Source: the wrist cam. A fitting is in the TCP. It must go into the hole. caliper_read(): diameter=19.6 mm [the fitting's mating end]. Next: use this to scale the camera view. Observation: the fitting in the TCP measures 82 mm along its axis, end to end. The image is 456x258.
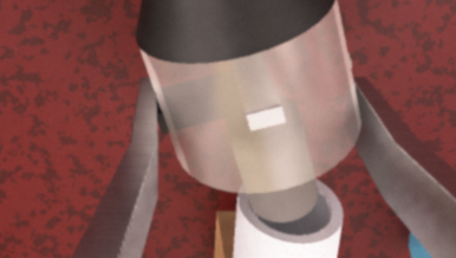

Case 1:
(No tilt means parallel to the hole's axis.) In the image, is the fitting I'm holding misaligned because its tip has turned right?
Yes

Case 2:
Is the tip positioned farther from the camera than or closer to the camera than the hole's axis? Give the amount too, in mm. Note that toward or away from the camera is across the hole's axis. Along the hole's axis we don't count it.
1 mm closer

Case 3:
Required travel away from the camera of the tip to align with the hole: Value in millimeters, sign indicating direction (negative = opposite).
1
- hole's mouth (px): [289, 203]
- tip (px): [283, 196]
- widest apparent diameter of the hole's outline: 82 px
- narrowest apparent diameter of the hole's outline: 54 px
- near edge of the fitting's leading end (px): [281, 222]
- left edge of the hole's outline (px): [250, 194]
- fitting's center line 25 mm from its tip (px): [263, 124]
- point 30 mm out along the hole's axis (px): [299, 114]
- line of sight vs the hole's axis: 48.6°
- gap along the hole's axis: 3 mm
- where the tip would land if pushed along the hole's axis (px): [282, 204]
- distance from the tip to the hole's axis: 2 mm
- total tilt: 17.2°
